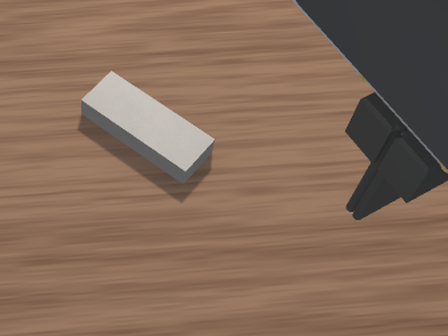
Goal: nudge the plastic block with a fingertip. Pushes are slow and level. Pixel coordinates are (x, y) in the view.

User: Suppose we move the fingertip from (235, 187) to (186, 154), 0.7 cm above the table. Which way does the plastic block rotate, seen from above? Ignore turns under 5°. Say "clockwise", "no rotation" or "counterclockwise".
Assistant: no rotation
